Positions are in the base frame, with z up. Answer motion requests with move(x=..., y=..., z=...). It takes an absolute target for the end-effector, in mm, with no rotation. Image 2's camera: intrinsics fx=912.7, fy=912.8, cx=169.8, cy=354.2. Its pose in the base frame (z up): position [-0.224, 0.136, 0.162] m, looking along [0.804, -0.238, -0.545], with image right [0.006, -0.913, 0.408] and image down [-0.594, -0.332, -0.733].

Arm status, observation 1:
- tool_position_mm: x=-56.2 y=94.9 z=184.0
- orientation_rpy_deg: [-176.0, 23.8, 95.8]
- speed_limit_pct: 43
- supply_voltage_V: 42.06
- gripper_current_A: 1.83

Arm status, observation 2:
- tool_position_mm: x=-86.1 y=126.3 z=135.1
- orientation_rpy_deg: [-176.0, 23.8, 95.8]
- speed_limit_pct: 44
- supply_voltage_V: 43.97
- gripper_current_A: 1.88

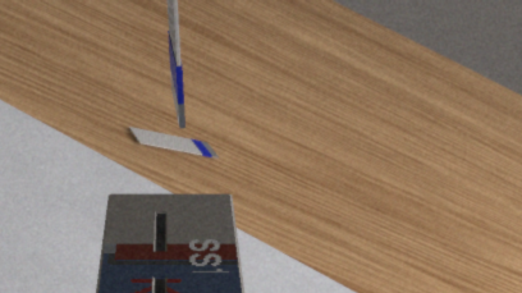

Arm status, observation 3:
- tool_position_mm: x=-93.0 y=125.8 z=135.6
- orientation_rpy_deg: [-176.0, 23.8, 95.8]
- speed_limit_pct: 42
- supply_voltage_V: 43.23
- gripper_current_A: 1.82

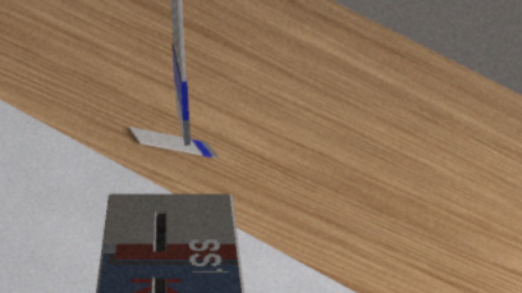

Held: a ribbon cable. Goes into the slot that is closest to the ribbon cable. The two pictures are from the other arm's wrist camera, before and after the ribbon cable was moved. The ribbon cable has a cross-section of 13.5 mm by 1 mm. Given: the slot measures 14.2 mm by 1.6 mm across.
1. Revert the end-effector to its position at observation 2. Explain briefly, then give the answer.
Now at x=-93.0 y=125.8 z=135.6
Move by x=6.9 y=0.5 z=-0.5
x: -93.0 + 6.9 = -86.1
y: 125.8 + 0.5 = 126.3
z: 135.6 - 0.5 = 135.1
So: move(x=-86.1, y=126.3, z=135.1)
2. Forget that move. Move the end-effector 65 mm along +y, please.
move(x=-93.0, y=190.8, z=135.6)
